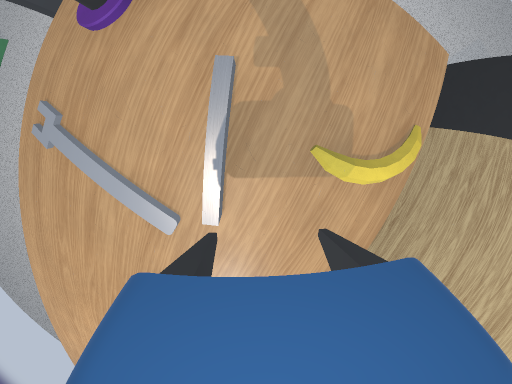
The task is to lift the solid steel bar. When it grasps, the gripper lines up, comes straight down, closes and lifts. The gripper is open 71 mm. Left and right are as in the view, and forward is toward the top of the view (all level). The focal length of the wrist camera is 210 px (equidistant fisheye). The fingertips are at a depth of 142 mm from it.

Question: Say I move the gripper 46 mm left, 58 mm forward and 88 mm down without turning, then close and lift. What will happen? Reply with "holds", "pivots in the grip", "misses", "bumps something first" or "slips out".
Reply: holds

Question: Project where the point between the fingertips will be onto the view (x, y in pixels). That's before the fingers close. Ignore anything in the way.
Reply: (217, 140)

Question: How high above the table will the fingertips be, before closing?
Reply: 8 mm
